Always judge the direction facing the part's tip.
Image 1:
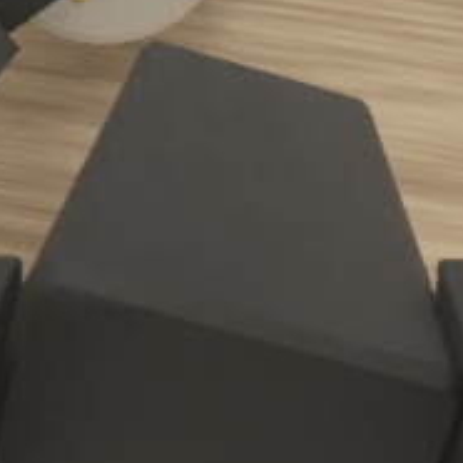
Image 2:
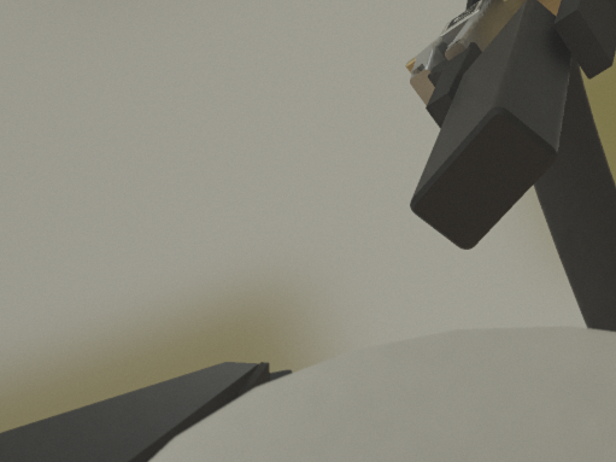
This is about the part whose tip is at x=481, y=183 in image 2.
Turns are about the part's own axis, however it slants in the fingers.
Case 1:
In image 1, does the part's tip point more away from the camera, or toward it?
Away
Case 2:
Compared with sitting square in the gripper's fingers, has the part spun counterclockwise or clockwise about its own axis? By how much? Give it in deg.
16° counterclockwise
